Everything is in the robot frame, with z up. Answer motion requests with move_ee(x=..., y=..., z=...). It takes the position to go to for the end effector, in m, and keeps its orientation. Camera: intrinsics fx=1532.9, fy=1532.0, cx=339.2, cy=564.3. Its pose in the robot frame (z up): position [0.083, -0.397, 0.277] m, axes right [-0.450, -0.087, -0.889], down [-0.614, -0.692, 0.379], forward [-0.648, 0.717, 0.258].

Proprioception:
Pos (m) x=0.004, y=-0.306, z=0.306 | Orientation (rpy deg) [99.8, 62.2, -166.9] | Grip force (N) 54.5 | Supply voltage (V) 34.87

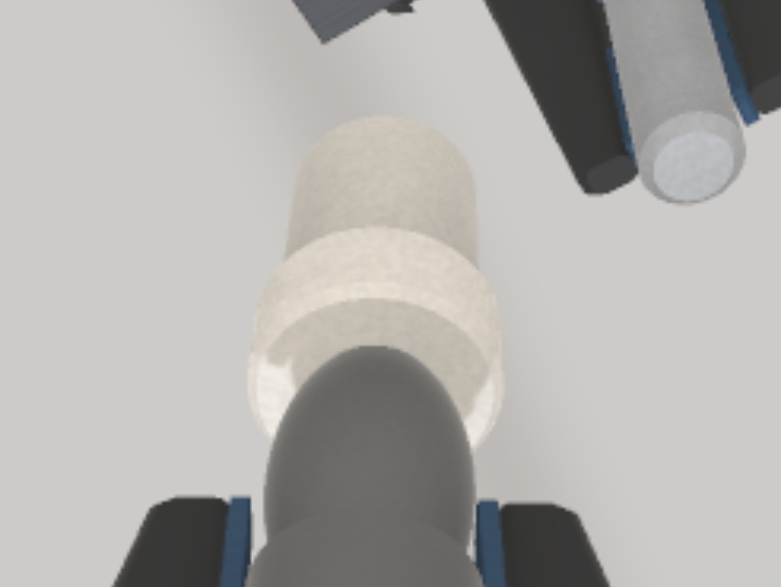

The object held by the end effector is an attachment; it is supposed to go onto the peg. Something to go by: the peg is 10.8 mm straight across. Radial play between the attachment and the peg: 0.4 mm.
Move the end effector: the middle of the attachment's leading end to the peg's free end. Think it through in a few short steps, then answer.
Now at x=0.004, y=-0.306, z=0.306
Move by x=-0.011, y=-0.002, z=-0.029
x: 0.004 - 0.011 = -0.007
y: -0.306 - 0.002 = -0.308
z: 0.306 - 0.029 = 0.277
Answer: move_ee(x=-0.007, y=-0.308, z=0.277)
